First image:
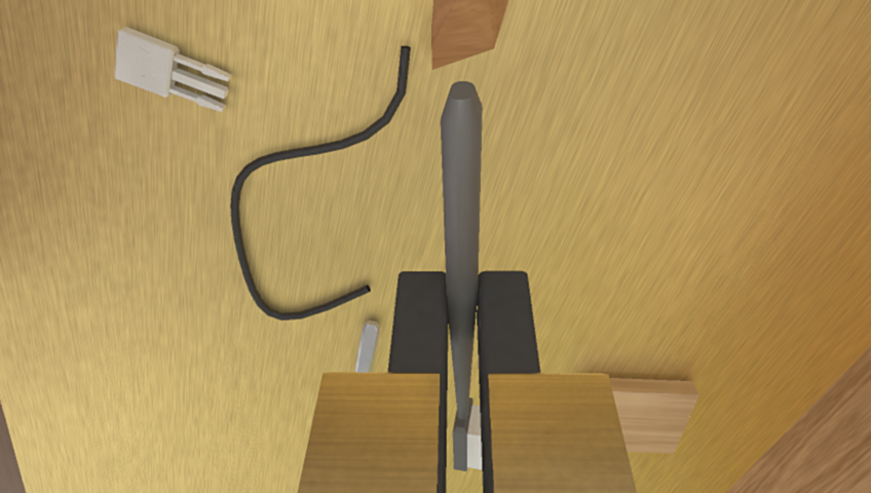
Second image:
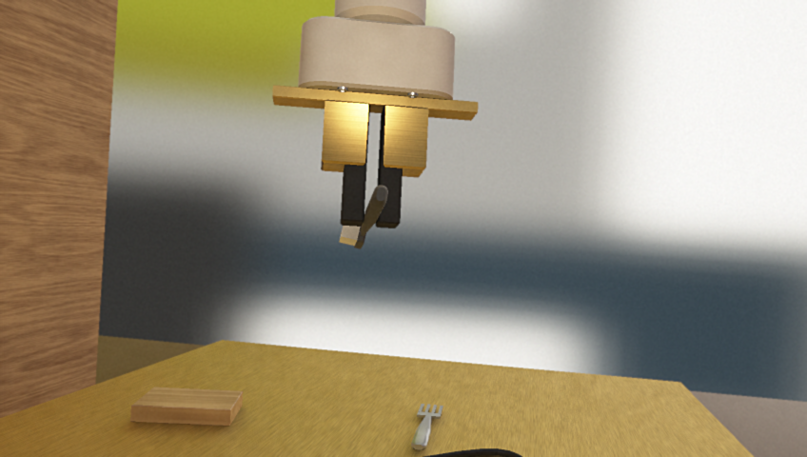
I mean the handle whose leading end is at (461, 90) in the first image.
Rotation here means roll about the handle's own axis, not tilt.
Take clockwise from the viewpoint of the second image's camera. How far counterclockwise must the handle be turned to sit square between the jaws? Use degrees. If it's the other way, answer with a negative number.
9.9
